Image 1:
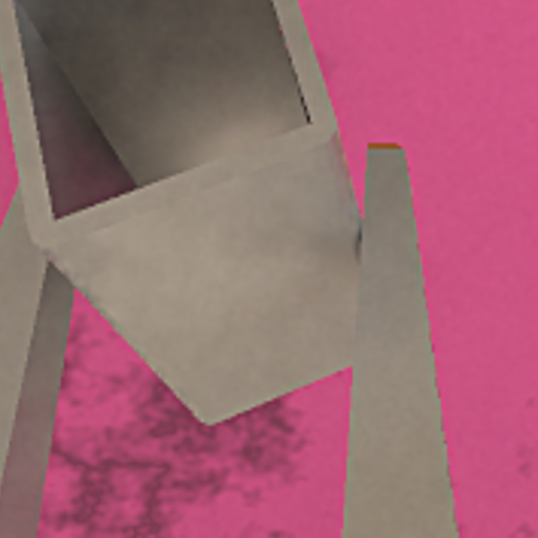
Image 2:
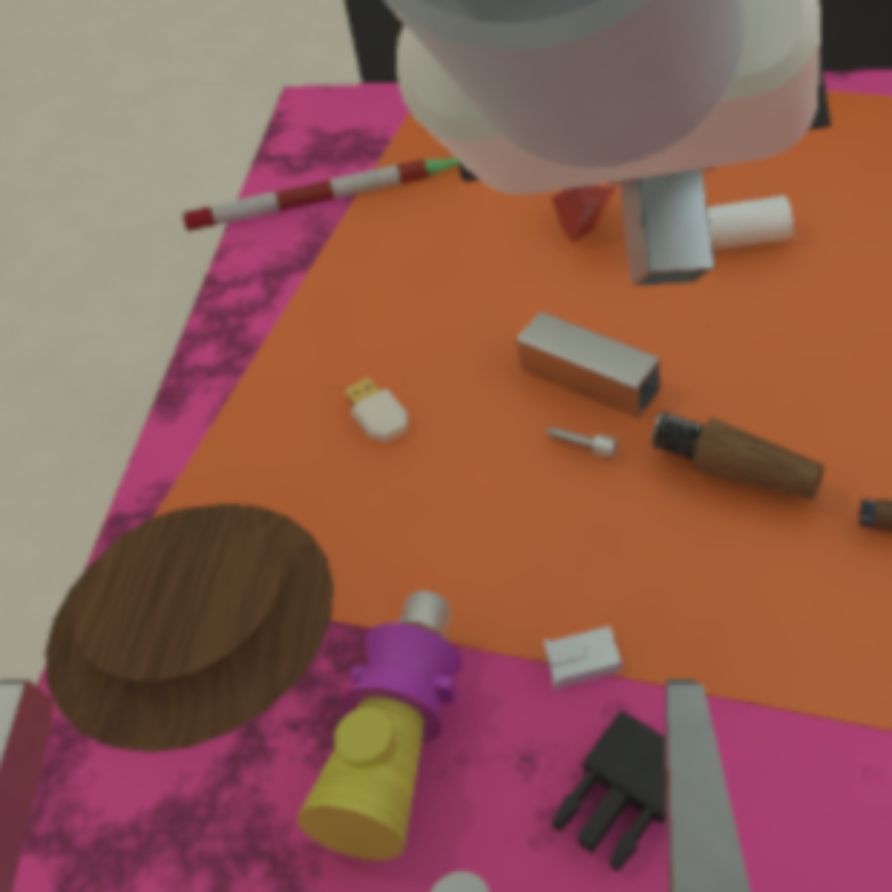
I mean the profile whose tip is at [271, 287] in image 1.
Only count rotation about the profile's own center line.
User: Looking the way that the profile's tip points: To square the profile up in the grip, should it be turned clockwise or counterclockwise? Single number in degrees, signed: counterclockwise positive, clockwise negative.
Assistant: -22

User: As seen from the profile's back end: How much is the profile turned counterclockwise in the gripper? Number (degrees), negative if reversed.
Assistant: 22

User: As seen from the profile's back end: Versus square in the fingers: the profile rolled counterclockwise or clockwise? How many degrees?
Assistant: 22° counterclockwise
